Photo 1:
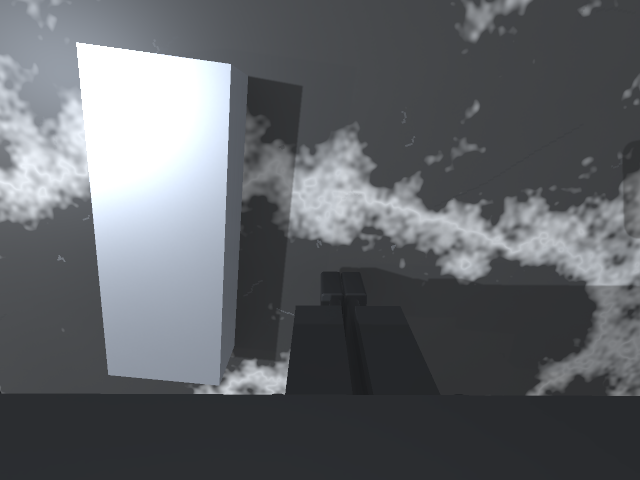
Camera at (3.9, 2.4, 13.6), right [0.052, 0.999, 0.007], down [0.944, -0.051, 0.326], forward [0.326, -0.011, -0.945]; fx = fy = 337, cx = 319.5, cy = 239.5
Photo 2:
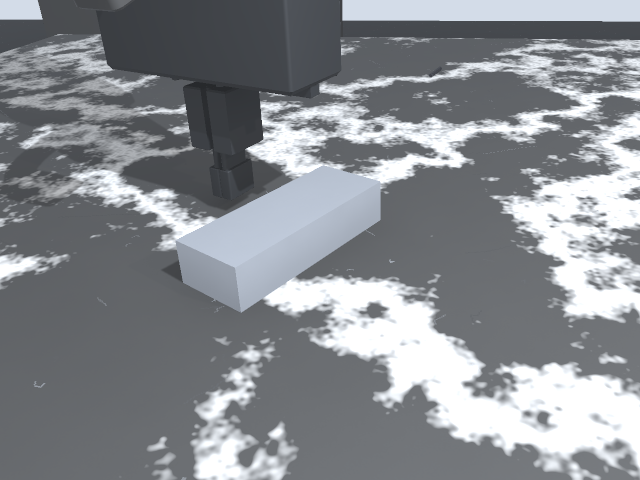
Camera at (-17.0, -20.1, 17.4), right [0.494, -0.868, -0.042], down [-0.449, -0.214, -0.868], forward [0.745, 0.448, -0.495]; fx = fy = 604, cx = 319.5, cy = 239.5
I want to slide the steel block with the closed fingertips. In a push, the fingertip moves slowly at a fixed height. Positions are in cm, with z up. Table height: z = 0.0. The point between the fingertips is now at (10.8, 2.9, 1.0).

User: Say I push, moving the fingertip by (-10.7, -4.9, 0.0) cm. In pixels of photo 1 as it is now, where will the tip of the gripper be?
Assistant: (175, 3)

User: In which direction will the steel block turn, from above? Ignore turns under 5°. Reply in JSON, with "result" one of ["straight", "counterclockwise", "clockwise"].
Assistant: {"result": "counterclockwise"}
